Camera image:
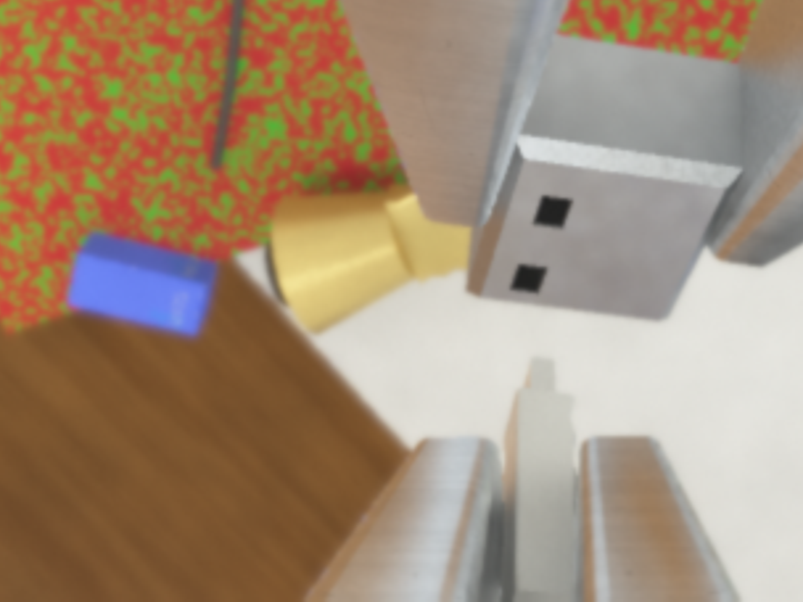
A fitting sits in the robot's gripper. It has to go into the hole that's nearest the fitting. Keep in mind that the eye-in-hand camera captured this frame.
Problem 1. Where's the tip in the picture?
(538, 374)

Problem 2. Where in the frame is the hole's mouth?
(552, 212)

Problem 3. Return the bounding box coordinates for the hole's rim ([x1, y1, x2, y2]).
[533, 196, 571, 228]

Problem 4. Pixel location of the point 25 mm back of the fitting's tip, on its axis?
(539, 575)

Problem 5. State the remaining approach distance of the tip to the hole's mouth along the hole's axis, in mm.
16.8 mm

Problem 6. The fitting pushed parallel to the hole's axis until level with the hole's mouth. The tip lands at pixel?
(545, 233)

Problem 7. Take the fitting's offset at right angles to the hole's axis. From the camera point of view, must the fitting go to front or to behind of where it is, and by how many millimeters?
To front, 4.2 mm

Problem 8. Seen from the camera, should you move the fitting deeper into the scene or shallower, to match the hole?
Shallower

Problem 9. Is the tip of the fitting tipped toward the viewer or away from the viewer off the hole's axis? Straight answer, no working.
Away

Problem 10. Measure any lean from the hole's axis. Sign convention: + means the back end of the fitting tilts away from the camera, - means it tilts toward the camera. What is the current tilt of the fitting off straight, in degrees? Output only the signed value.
-20.3

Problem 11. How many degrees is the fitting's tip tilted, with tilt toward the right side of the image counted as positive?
-2.3°

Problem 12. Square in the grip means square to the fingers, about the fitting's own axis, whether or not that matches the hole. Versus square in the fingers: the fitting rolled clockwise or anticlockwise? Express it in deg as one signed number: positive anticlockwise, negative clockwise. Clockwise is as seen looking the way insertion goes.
-14.4
